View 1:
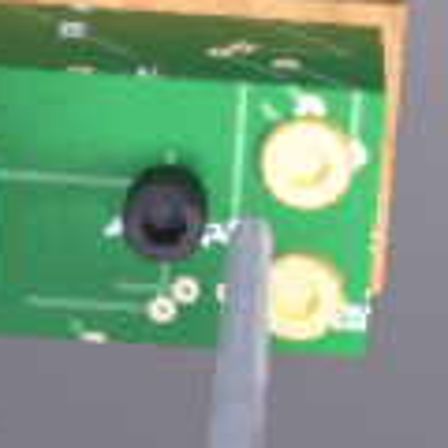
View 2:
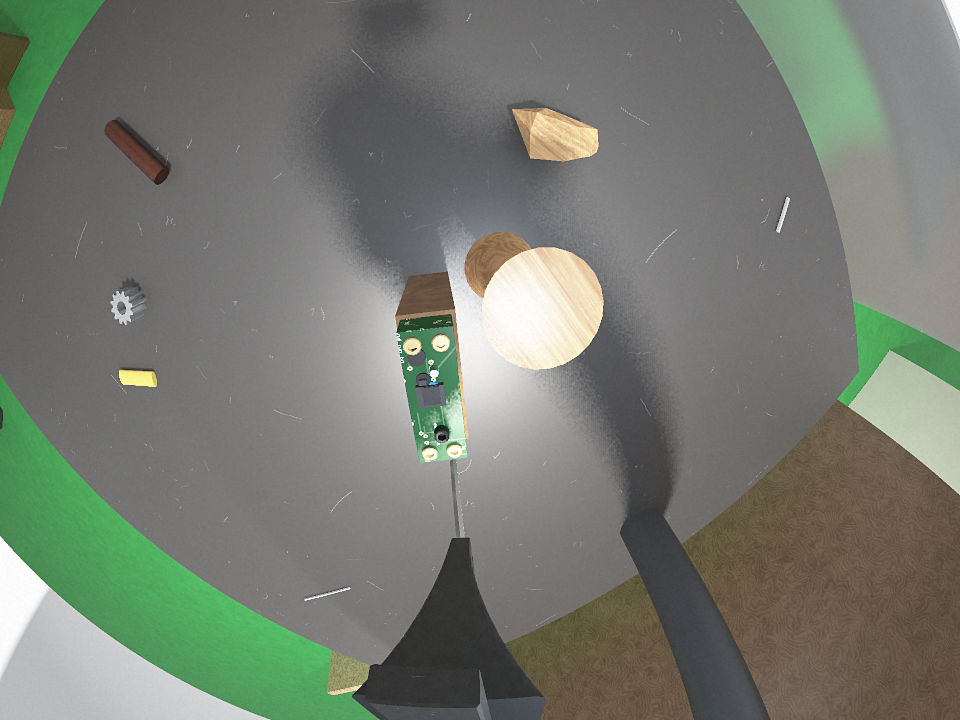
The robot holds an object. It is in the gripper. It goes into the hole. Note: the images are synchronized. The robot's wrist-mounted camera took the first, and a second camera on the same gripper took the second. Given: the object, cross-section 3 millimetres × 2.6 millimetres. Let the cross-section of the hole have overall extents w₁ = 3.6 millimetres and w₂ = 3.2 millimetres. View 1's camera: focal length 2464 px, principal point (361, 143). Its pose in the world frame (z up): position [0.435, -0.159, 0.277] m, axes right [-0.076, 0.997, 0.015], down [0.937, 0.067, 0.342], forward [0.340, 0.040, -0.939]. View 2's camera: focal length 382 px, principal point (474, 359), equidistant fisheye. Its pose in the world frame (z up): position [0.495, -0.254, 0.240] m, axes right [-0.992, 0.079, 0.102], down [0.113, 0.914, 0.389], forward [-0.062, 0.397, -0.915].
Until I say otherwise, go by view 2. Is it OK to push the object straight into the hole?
No. Move the object 4 mm left and 6 mm toward the camera. Then guide it straight in.
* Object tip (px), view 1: (250, 233)
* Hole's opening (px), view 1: (164, 226)
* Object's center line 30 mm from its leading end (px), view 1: (237, 431)
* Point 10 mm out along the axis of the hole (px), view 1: (155, 280)
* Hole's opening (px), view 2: (441, 437)
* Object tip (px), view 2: (453, 461)
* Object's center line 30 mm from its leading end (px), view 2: (458, 516)
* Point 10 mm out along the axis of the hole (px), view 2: (442, 452)
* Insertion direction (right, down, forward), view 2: [-0.10, -0.39, 0.92]
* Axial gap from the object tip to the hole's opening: 9 mm
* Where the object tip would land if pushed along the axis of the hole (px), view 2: (452, 448)
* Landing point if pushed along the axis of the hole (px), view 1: (253, 187)

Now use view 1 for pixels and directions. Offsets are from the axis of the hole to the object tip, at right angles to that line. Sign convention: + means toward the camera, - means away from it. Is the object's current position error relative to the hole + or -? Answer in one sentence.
The error is +.
